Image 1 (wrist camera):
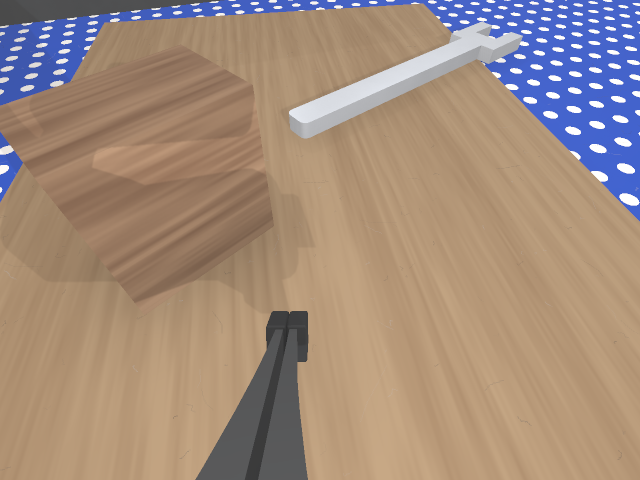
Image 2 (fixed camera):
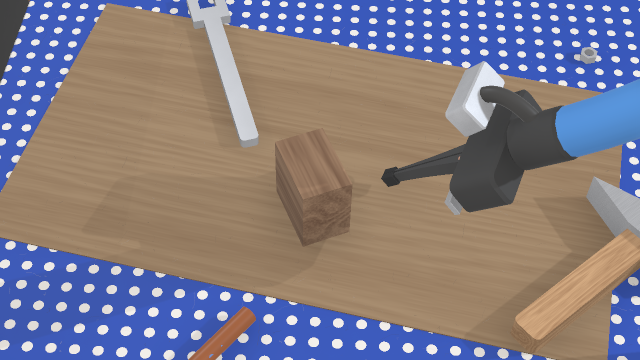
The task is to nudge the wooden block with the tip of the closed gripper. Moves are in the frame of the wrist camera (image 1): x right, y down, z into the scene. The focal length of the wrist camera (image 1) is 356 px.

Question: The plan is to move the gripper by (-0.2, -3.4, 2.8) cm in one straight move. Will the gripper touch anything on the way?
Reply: No.

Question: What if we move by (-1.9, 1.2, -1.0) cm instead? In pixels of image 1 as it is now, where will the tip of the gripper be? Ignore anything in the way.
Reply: (229, 371)

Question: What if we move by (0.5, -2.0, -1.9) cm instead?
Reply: (302, 277)
